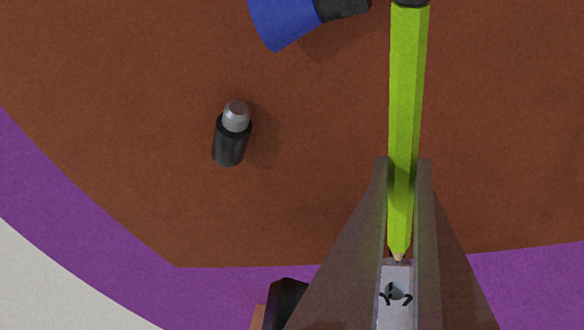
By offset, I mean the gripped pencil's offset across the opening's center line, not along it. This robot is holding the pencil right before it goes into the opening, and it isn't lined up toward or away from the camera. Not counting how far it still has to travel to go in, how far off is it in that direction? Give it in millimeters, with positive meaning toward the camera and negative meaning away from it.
-1.2 mm
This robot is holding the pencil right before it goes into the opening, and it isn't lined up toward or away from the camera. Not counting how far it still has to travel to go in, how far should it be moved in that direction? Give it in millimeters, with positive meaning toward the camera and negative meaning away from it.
+1.2 mm
